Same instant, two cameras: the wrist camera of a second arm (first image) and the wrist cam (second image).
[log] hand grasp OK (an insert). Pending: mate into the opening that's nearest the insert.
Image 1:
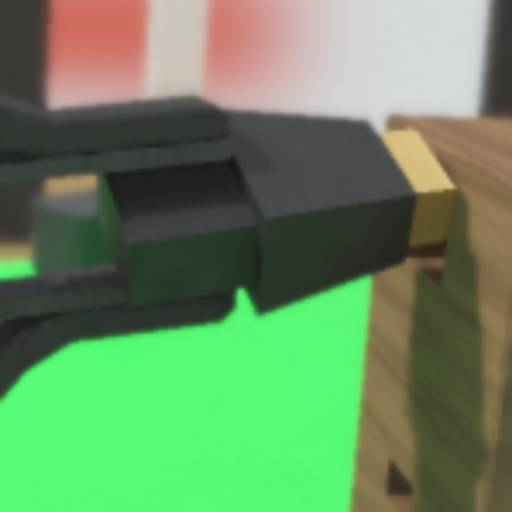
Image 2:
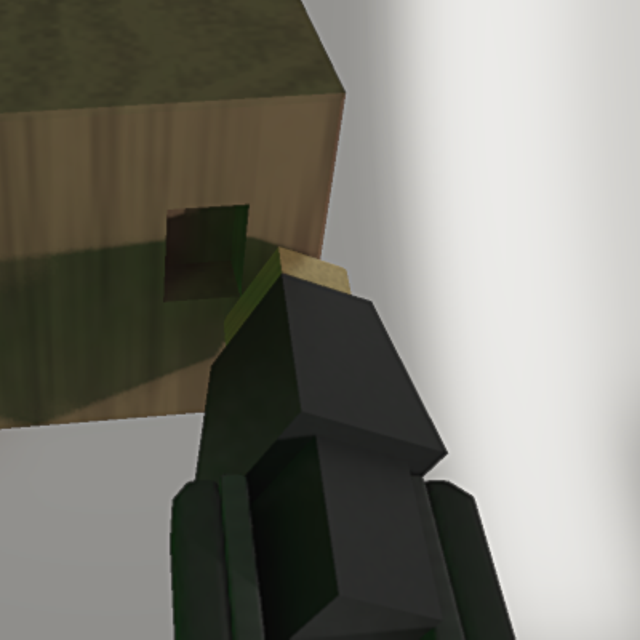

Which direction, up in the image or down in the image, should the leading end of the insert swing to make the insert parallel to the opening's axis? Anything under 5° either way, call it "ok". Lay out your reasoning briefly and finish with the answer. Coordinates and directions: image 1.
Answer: Leading end at (430, 184)
30 mm back along its center line: (169, 218)
If it were straight, that would be at (165, 181)
The difference has a component of 37.4 px down in the image
At about 9.5 px/mm, that's 37.4 / 9.5 = 3.9 mm
Its back end leans asin(3.9 / 30) = 7° that way, so its leading end points up in the image
Final answer: down
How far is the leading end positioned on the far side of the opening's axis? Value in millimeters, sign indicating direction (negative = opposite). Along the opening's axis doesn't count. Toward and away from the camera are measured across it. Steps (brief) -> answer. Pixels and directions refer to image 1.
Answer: Image 1: leading end at (430, 184), opening at (425, 240)
Image 2: leading end at (283, 292), opening at (205, 254)
Let g be the gap along the axis, d the offset away from image 1's camera, and s the offset downward in image 1
s ≈ -6.4 mm
In image 1 it looks -0.6 mm out along the axis: 0.93 g + 0.37 d + 0.01 s = -0.6
In image 2 it looks 5.4 mm out along the axis: 0.69 g - 0.72 d + 0.01 s = 5.4
Solving: g = 1.8 mm, d = -5.9 mm
Final answer: -5.9
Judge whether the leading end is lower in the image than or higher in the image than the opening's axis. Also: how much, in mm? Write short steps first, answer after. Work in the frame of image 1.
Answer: Leading end at (430, 184), opening at (425, 240)
Gap along the axis ≈ 1.8 mm
Pushed straight in, it lands at (445, 184)
Its miss has a component of 56.0 px up in the image
Scale that way ≈ 8.74 px/mm
Offset = 56.0 / 8.74 = 6.4 mm
Final answer: higher, 6.4 mm
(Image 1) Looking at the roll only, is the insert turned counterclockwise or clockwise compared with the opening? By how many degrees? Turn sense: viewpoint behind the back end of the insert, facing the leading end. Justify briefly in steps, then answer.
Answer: Across its leading end, its midline runs from (426, 208) to (435, 158)
Matched to the opening, that would run from (431, 213) to (430, 153)
So it's rolled about 23° clockwise
Final answer: clockwise, 23°
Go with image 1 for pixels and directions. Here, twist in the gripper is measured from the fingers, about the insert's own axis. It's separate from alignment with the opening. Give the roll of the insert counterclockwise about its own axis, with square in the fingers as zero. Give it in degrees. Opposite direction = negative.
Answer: -23
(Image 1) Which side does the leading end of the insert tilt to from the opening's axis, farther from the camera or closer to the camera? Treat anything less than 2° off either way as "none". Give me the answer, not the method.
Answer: none
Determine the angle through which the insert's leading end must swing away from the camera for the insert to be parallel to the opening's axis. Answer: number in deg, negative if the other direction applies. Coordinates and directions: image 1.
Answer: -1
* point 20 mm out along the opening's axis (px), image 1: (259, 240)
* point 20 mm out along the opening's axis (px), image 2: (246, 417)
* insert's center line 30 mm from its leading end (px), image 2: (321, 578)
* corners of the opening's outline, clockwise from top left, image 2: (166, 209), (249, 204), (240, 296), (163, 302)
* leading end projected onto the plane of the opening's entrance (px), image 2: (279, 279)
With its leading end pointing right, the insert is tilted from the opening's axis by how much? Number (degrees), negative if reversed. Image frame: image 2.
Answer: 8
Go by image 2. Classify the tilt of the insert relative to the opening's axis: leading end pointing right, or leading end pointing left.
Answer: right
